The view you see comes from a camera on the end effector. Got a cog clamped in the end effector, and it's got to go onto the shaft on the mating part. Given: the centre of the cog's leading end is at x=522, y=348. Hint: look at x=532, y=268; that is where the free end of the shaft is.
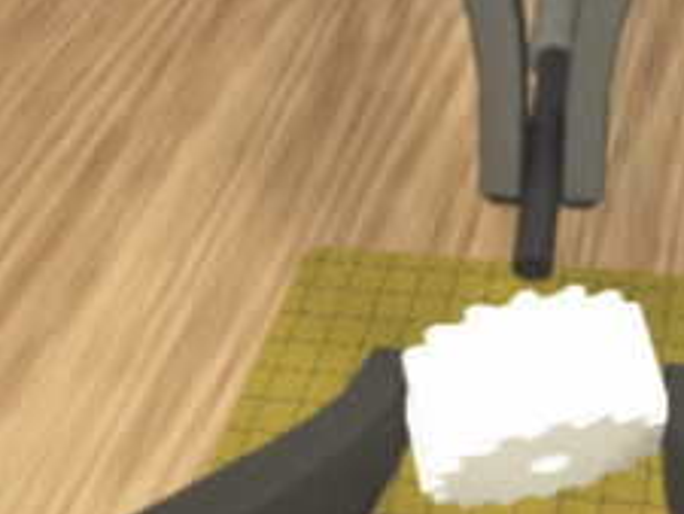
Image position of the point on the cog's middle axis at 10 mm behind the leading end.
x=539, y=412

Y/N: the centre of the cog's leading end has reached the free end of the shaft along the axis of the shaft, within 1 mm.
no

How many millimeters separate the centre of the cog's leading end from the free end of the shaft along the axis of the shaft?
13.6 mm

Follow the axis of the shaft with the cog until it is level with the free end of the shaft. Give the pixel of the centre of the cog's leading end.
x=530, y=274

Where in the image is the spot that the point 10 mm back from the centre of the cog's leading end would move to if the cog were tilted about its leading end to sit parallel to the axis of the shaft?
x=515, y=408

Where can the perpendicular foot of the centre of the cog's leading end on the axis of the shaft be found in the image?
x=523, y=343

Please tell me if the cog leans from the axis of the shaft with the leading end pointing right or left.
left

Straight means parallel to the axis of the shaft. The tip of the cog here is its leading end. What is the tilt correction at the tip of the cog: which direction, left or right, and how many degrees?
Right, 19°

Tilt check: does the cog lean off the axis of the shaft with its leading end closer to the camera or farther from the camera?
closer

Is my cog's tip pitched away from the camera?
No.

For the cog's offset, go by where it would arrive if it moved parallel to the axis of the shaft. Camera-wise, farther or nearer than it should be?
Farther

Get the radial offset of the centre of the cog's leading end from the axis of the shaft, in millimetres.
1.4
